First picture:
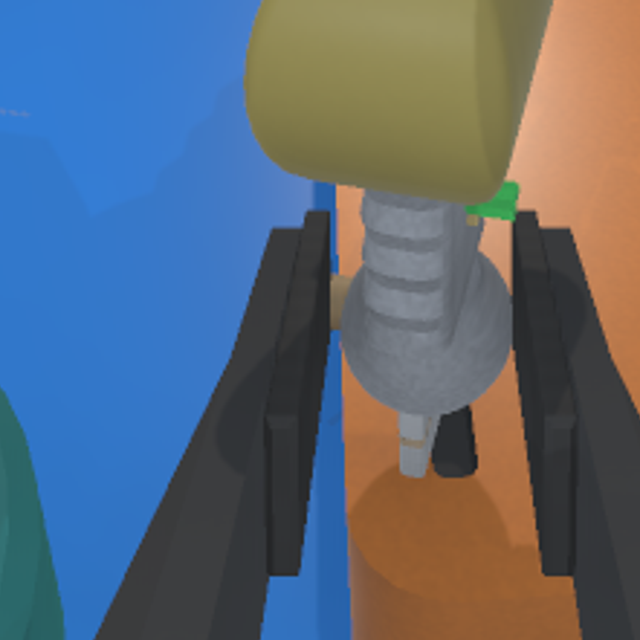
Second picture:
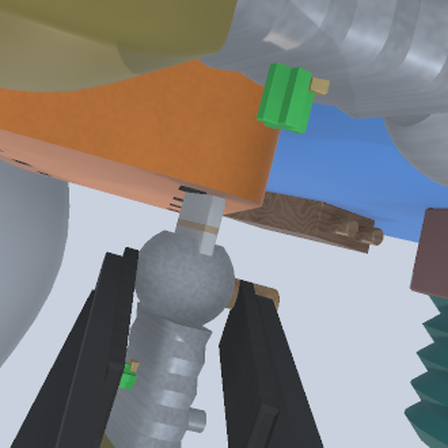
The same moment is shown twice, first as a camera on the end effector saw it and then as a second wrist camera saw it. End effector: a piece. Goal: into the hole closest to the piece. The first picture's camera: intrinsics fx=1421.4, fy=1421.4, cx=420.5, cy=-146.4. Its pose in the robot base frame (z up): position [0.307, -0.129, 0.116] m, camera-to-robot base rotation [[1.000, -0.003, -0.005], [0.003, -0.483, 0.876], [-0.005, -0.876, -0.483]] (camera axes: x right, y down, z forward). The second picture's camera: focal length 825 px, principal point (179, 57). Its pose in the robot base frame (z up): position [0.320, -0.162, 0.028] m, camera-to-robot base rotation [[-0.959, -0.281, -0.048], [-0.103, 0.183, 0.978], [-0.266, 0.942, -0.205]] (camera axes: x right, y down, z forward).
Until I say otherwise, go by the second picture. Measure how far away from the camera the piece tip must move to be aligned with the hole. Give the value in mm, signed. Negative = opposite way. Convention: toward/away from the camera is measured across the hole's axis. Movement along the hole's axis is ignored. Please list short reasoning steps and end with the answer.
The second picture: tip at (205, 195), hole at (192, 191)
The first picture: tip at (427, 419), hole at (449, 408)
Let g be the gap along the axis, d the offset away from the second picture's camera, and s the offset to the right in the second picture
s ≈ 1.9 mm
In the second picture it looks 0.1 mm out along the axis: 1.0 g + 0.05 d = 0.1
In the first picture it looks -0.9 mm out along the axis: 0.64 g + 0.76 d - 0.1 s = -0.9
Solving: g = 0.2 mm, d = -1.1 mm
Answer: 1.1
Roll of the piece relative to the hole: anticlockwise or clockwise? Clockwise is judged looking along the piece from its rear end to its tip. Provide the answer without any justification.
Clockwise
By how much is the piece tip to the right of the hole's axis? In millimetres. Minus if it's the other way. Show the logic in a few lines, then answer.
Tip at (205, 195), hole at (192, 191)
Gap along the axis ≈ 0.1 mm
Pushed straight in, it lands at (205, 194)
Its miss has a component of 13.9 px to the right
Scale that way ≈ 7.49 px/mm
Offset = 13.9 / 7.49 = 1.9 mm
Answer: 1.9
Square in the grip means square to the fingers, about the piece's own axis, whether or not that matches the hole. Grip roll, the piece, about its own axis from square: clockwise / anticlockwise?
Clockwise
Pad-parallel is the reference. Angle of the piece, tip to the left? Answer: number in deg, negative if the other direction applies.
0
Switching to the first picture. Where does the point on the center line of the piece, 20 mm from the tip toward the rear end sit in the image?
(426, 232)
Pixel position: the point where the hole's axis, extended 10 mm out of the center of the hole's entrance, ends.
(449, 319)
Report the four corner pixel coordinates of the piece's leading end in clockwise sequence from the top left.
(431, 364), (453, 368), (423, 478), (400, 474)
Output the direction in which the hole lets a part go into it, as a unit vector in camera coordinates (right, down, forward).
[0.01, 0.88, 0.48]
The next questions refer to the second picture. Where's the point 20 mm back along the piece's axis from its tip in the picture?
(164, 348)
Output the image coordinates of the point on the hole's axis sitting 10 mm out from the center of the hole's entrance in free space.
(172, 265)
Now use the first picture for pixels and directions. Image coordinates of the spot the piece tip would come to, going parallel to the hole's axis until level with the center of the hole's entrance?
(427, 420)
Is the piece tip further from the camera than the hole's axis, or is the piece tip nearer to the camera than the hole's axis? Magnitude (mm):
1.2 mm nearer
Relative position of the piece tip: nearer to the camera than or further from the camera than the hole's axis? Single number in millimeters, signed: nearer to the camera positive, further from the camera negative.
1.2
